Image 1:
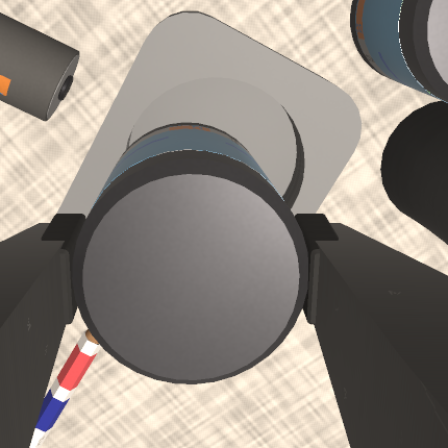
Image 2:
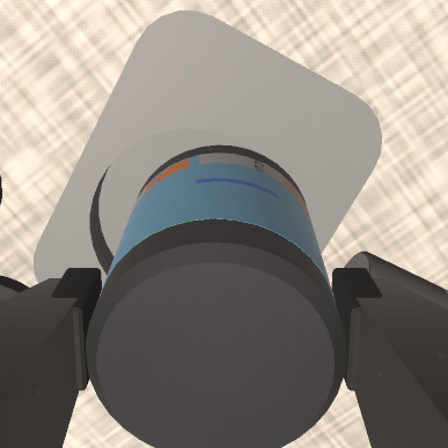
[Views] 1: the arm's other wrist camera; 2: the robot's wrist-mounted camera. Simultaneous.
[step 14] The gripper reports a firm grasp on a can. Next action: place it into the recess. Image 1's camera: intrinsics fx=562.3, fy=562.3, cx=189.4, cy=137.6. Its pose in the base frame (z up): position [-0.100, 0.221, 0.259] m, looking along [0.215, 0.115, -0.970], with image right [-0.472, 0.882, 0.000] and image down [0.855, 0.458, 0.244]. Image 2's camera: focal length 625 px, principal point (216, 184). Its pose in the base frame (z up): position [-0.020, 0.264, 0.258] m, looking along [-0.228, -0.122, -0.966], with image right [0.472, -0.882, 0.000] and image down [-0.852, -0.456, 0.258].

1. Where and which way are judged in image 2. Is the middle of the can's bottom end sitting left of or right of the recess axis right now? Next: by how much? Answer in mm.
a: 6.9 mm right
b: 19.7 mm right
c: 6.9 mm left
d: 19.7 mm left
a

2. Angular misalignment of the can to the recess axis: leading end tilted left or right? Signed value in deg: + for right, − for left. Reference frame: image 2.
1

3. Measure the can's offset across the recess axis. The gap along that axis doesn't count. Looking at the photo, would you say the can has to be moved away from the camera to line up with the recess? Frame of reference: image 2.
Yes

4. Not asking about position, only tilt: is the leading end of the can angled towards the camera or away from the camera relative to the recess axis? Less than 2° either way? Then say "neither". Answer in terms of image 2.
Towards

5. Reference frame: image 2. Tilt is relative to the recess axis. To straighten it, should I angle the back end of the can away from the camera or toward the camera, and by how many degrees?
Toward the camera, 5 degrees
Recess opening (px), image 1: (214, 167)
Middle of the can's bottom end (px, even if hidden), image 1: (186, 198)
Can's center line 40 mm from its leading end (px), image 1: (190, 258)
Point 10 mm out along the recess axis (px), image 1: (216, 179)
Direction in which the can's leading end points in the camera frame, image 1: [-0.02, -0.15, 0.99]
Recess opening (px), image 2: (189, 227)
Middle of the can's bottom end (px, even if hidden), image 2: (220, 226)
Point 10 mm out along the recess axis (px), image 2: (187, 241)
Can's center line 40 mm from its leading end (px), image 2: (216, 331)
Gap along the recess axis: 11.9 mm
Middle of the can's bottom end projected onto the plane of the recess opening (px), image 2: (220, 209)
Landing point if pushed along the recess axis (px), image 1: (186, 182)
